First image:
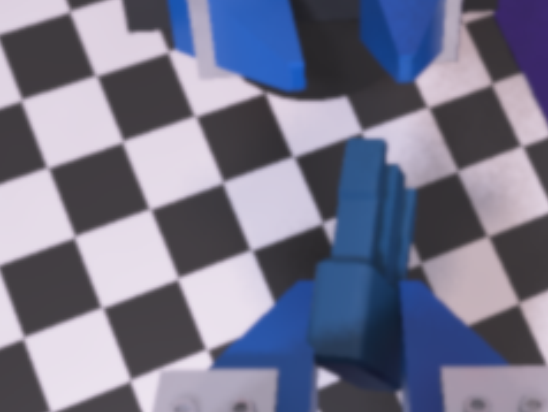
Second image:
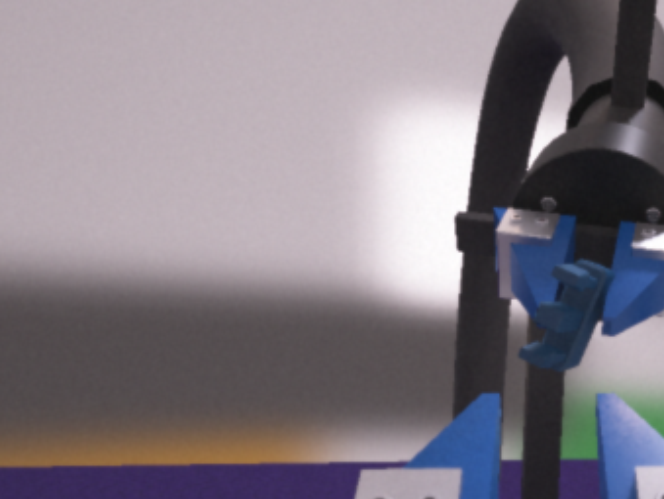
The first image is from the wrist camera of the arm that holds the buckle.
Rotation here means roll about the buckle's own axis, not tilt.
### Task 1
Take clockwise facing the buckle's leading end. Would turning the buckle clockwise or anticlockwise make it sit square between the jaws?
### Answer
Anticlockwise

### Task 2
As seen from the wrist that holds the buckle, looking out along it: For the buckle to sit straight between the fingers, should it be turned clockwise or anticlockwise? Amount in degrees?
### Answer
17° clockwise

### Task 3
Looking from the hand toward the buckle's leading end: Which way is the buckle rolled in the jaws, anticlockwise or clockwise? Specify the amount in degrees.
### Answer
17° anticlockwise
